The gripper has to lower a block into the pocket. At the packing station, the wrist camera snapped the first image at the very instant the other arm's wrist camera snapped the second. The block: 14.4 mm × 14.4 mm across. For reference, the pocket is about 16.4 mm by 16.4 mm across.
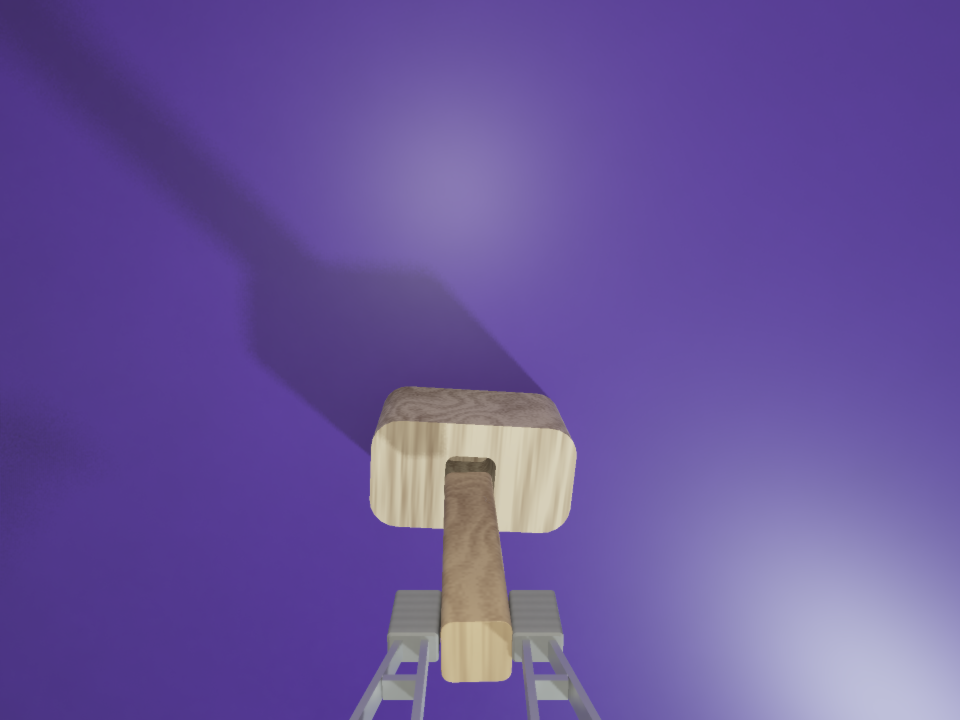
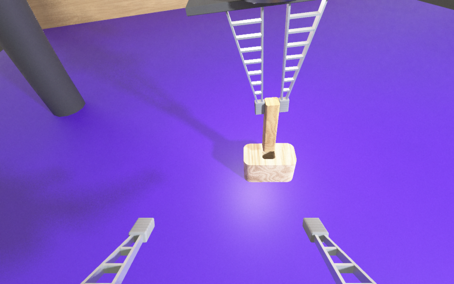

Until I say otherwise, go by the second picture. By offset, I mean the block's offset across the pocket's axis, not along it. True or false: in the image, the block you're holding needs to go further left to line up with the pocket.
False
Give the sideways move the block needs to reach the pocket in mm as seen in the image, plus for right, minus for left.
+1 mm
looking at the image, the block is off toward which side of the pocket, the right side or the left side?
the left side
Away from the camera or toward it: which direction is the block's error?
Away from the camera.
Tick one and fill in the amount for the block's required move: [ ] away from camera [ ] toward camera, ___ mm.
Toward camera, 1 mm
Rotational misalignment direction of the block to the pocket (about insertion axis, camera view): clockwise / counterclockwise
counterclockwise
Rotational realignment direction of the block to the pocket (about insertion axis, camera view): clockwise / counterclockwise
clockwise
